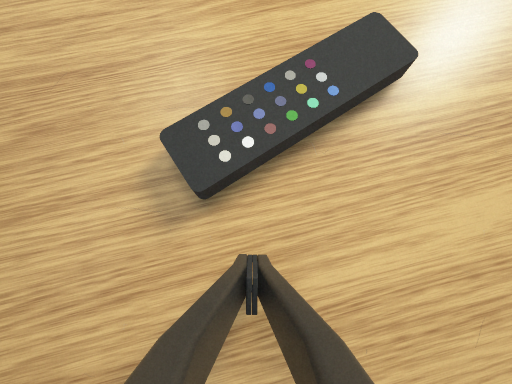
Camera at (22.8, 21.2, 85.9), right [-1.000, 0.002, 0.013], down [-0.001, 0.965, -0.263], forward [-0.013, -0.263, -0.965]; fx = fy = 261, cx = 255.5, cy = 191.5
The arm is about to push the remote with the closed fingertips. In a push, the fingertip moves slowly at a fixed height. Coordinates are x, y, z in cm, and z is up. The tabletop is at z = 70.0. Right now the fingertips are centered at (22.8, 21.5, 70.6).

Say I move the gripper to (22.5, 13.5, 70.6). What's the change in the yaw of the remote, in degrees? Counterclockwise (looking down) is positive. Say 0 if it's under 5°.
-14

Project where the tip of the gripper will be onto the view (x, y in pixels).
(257, 139)

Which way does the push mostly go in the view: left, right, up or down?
up

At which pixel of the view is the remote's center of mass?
(293, 100)

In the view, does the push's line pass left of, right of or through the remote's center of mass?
Left of it
